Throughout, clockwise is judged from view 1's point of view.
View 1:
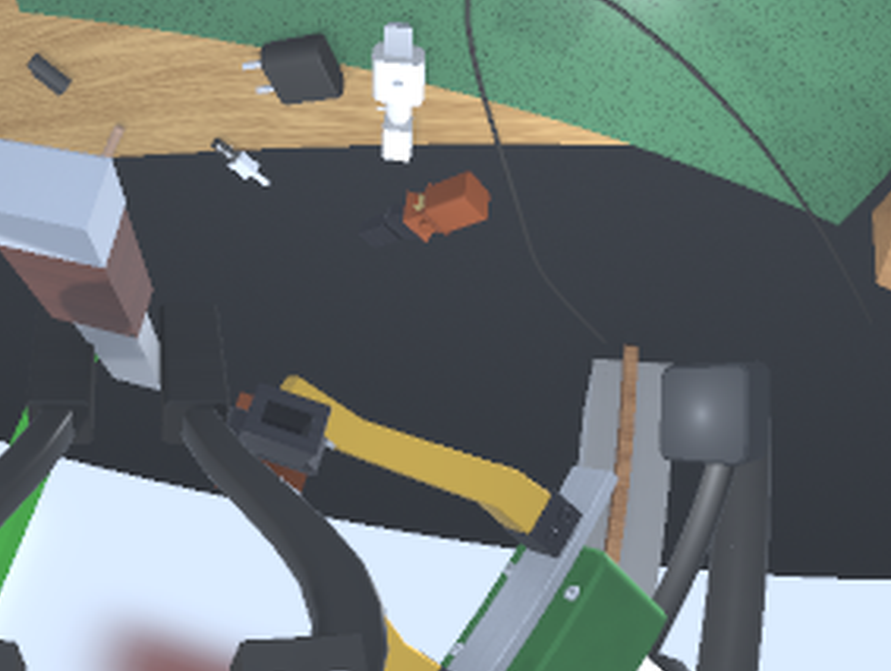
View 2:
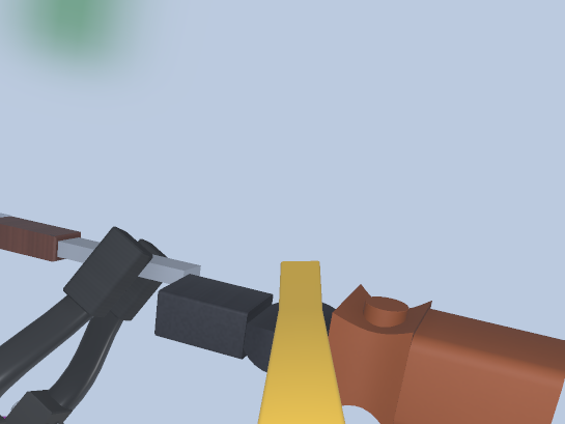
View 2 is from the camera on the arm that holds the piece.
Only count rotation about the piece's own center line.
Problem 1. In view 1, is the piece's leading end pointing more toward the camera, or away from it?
Toward
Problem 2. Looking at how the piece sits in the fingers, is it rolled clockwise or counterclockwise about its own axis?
Counterclockwise
